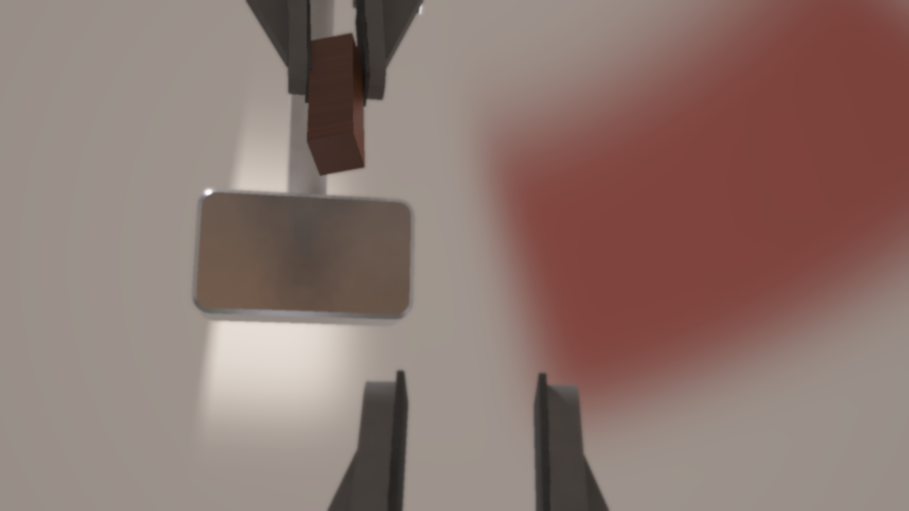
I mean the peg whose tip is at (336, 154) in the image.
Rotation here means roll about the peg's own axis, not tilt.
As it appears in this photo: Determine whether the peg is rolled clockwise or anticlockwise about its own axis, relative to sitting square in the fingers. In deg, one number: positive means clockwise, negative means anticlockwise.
-19.8
